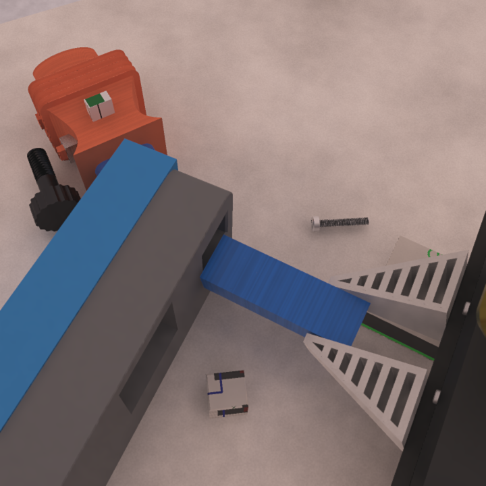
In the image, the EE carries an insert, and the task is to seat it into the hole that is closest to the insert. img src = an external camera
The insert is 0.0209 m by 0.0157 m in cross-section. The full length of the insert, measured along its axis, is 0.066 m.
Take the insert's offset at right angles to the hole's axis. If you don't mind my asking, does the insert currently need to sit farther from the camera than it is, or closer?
closer
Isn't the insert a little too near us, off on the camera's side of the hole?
No
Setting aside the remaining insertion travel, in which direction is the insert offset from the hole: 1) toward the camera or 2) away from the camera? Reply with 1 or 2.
2
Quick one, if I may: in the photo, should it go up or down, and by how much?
Up, 7.3 mm
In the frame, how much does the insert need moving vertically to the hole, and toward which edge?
7.3 mm, toward the top edge
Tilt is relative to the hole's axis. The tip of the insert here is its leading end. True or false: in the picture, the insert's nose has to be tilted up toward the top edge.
False
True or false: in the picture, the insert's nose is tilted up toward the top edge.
True
